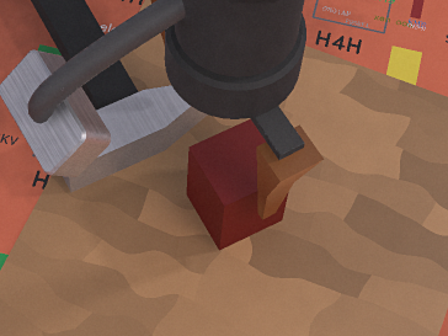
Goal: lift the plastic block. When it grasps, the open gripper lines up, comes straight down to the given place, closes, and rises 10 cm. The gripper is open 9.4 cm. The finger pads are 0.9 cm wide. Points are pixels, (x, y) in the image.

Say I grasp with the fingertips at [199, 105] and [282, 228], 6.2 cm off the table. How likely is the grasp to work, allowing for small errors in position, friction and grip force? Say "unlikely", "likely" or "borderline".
borderline
